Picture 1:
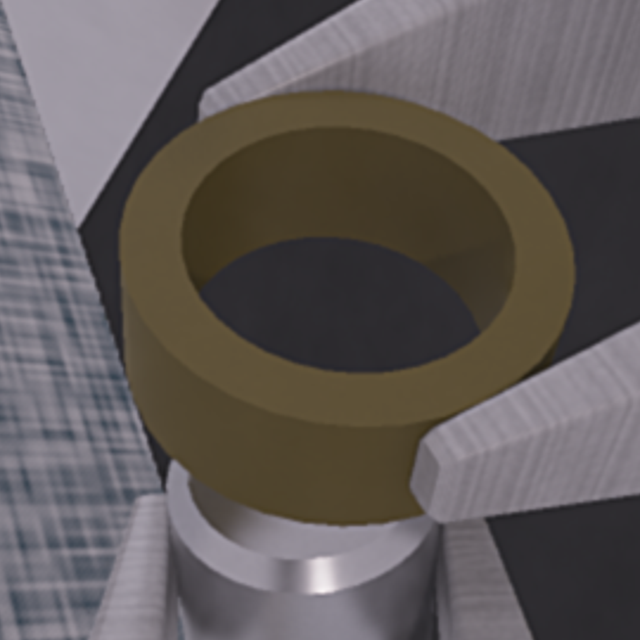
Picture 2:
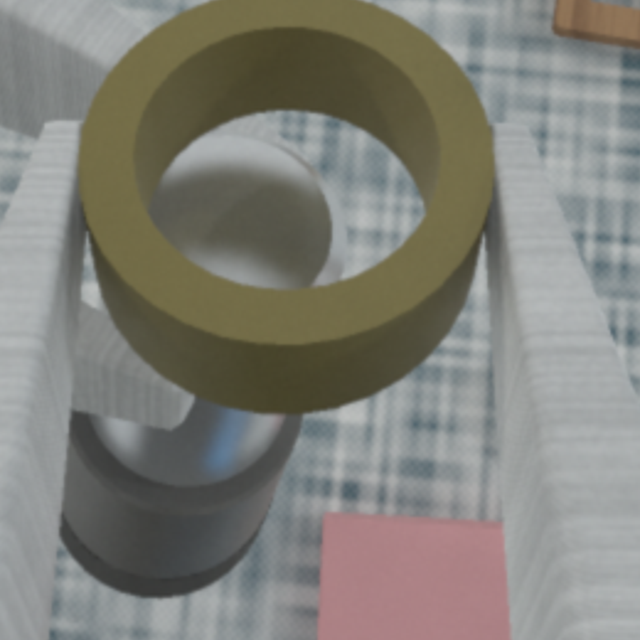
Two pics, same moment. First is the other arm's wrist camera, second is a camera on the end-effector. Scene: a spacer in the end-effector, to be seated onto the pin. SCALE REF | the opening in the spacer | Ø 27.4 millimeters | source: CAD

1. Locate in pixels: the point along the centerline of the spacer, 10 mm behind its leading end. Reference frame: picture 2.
(287, 173)
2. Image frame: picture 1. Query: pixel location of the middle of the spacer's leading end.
(334, 348)
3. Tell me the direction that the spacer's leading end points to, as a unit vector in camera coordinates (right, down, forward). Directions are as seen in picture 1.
[-0.10, 0.65, 0.75]
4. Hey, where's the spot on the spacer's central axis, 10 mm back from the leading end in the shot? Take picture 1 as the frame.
(345, 274)
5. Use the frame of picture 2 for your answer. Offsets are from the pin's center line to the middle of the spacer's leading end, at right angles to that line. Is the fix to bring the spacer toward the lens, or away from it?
Away from the lens, 4 mm.
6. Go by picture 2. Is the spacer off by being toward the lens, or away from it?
Toward the lens, 4 mm.
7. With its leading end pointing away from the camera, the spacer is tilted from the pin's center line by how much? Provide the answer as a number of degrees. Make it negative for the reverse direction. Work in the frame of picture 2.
3
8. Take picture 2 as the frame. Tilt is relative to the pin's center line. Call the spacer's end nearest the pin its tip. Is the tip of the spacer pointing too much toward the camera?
No
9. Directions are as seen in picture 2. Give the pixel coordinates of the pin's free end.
(232, 221)
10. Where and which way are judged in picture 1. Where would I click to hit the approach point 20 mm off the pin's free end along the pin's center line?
(299, 299)
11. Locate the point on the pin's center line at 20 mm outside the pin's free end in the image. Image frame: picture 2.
(263, 109)
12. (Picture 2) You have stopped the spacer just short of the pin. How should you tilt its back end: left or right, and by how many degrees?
Right, 9°
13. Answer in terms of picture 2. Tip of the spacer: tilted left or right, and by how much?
Right by 9°
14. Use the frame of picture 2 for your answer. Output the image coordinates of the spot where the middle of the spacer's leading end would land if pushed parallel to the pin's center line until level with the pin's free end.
(272, 272)
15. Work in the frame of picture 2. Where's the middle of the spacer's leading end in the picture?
(286, 228)
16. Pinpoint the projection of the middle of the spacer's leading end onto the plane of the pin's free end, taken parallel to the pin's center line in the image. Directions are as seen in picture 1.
(335, 414)
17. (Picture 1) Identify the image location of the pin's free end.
(304, 465)
